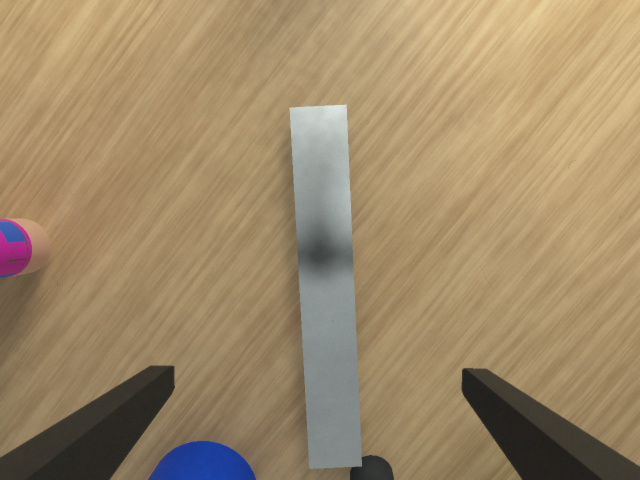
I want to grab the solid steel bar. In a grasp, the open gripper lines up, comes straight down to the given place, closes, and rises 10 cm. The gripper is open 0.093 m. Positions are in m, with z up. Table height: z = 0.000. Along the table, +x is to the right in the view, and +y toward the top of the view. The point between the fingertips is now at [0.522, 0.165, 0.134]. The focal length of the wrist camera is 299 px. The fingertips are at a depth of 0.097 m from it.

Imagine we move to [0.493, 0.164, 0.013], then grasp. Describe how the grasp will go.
A finger hits the solid steel bar on the way in.
